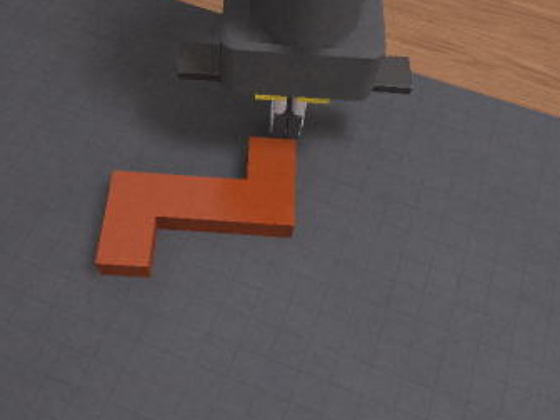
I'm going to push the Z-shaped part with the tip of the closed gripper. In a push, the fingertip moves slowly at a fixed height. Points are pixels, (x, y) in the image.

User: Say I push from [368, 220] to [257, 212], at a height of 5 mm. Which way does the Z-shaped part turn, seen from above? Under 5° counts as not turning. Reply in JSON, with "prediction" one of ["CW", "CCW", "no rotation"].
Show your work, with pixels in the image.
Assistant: In the image, it goes mostly left.
The center of mass is at [202, 204].
The push's line passes through the center of mass.
Pushing left, through the center of mass, slides it with almost no turn.
Answer: {"prediction": "no rotation"}
